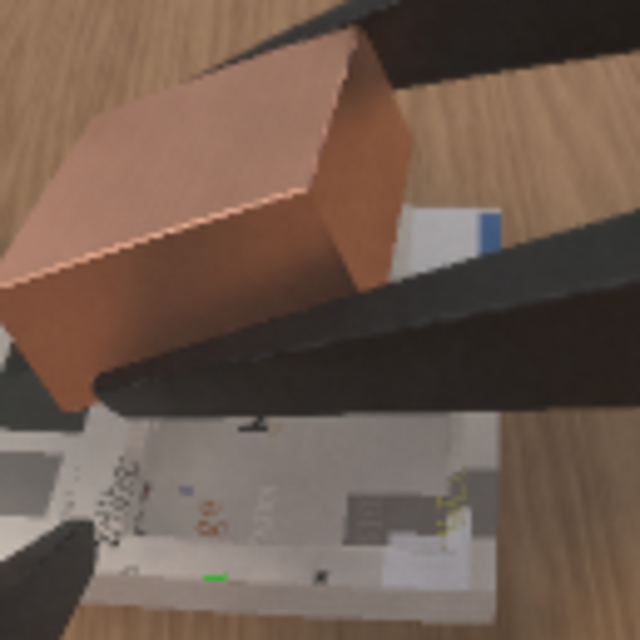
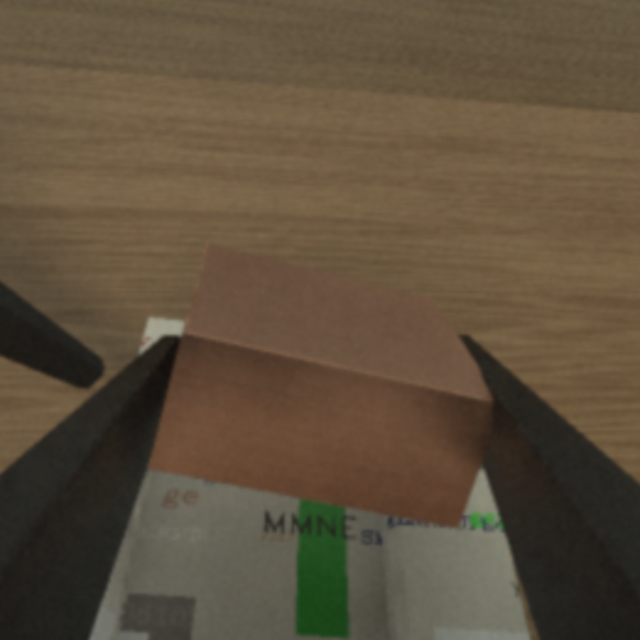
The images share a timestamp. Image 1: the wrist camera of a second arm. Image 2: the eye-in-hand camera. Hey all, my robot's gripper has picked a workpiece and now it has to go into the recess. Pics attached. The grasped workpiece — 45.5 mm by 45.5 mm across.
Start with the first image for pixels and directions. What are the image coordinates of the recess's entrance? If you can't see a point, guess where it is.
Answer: x=297, y=405

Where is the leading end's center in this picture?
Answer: x=247, y=269

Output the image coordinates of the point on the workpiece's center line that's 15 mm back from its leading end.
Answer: x=199, y=182

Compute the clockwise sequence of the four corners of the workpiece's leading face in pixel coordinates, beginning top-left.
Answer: x=153, y=223, x=414, y=142, x=380, y=334, x=65, y=414

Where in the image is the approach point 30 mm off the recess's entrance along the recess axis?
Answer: x=275, y=261

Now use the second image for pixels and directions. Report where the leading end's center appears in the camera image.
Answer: x=300, y=423

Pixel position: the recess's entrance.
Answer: x=265, y=536

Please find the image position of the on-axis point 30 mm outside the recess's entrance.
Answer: x=282, y=424

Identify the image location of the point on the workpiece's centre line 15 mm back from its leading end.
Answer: x=324, y=343

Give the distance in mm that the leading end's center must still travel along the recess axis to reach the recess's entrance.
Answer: 25.3 mm

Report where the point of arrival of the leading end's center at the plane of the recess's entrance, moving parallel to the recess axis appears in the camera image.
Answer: x=284, y=514

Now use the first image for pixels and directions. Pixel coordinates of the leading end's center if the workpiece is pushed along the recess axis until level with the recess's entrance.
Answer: x=269, y=387

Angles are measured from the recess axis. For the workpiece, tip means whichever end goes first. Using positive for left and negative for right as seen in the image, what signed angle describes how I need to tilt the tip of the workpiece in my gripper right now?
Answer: 17°

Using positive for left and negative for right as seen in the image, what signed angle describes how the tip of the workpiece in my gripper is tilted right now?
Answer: -17°

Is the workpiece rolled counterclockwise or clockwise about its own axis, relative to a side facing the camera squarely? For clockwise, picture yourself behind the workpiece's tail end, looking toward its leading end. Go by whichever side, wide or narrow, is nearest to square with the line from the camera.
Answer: Clockwise

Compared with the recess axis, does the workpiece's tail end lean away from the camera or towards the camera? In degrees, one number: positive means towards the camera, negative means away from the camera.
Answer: -14

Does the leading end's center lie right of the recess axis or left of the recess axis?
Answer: Left

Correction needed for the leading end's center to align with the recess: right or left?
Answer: Right

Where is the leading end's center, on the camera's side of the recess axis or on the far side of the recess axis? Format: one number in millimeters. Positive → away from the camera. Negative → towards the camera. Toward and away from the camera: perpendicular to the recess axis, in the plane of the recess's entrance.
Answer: 4.5

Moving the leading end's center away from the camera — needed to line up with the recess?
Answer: No
